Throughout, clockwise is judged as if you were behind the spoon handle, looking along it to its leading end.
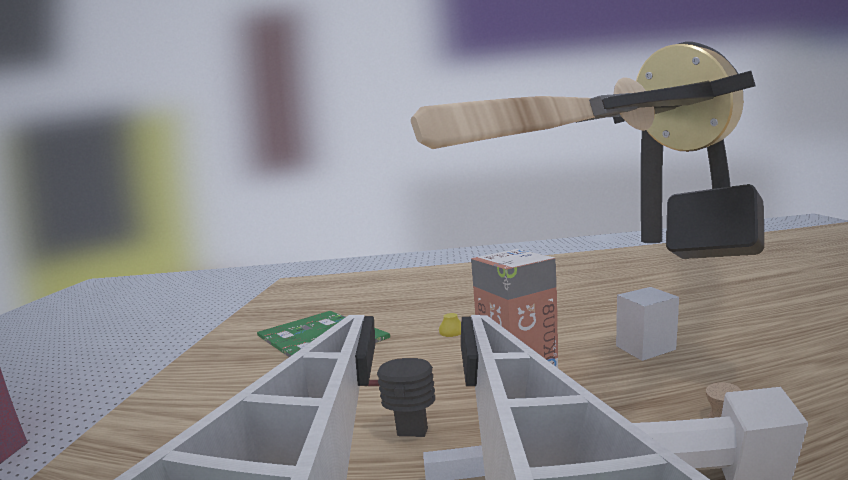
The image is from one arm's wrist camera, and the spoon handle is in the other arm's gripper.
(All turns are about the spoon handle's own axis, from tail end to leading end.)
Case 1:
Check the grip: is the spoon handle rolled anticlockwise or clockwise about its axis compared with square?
clockwise
